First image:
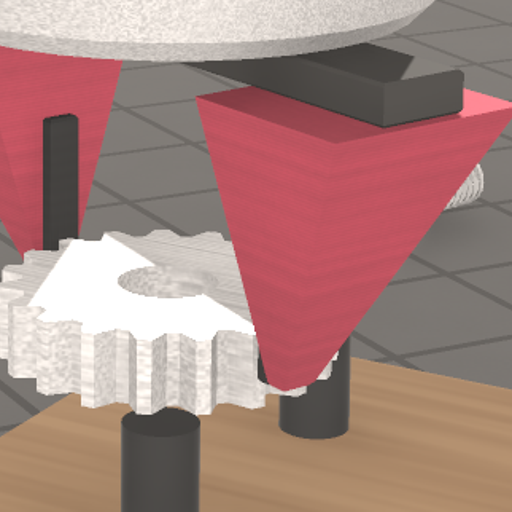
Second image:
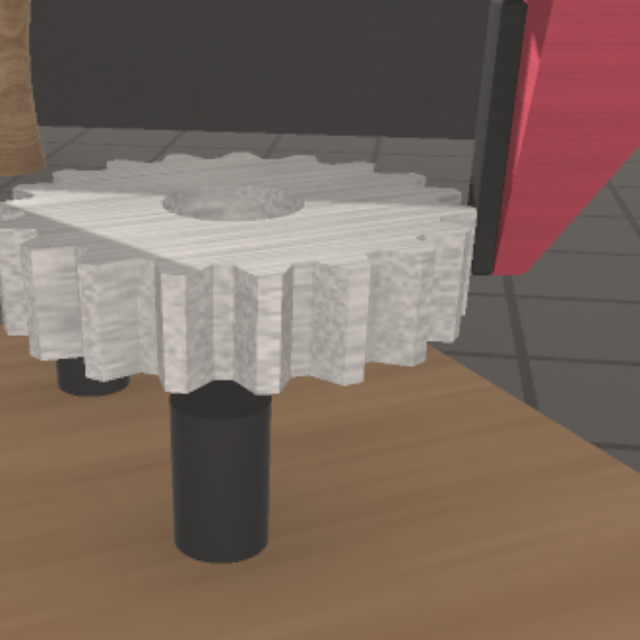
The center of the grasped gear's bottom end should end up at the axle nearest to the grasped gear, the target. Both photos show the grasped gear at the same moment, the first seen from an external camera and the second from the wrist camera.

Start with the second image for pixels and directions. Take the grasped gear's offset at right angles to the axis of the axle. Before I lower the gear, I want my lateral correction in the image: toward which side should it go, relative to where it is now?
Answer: The left.
